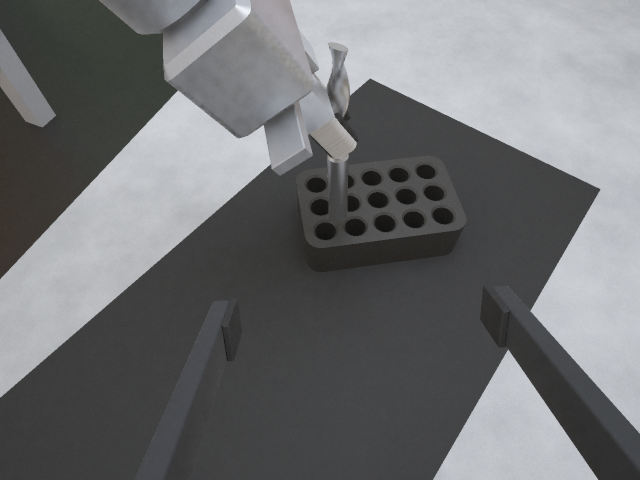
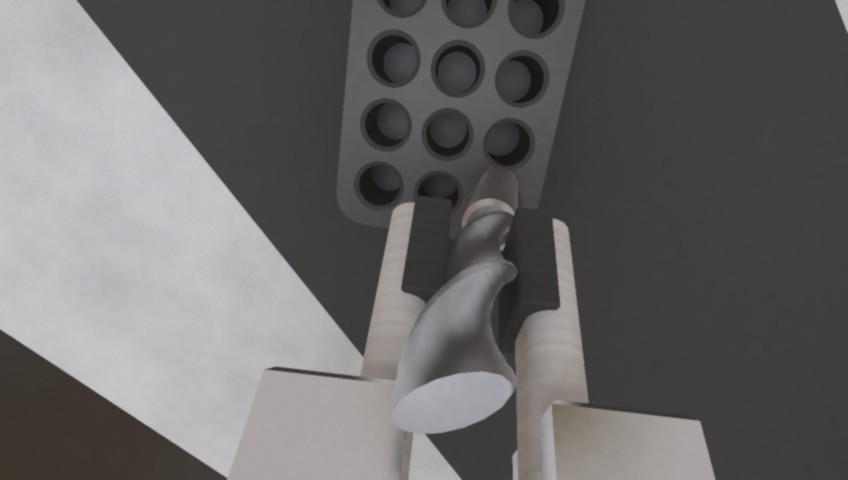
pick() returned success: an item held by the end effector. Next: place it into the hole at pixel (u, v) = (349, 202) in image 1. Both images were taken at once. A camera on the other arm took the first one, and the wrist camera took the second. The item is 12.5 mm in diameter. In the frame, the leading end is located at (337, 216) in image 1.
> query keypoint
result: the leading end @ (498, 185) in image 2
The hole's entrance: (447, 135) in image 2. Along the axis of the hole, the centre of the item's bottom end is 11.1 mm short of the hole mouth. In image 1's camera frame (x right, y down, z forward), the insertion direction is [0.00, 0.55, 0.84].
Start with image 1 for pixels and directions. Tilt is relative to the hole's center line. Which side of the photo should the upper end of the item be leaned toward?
The right.
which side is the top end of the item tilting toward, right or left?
left
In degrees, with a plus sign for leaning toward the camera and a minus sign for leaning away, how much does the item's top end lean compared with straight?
-7.3°
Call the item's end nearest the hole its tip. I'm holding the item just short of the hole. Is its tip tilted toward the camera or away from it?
Toward the camera.
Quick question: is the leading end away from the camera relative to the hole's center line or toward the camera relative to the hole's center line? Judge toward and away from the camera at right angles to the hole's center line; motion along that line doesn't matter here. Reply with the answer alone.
toward
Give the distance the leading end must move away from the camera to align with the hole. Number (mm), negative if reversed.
21.3
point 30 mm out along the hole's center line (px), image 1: (352, 174)
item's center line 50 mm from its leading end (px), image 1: (337, 157)
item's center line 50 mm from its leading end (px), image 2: (489, 225)
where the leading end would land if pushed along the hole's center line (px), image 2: (495, 179)
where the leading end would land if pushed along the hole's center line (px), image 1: (337, 225)
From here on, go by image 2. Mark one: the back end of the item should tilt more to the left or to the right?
right
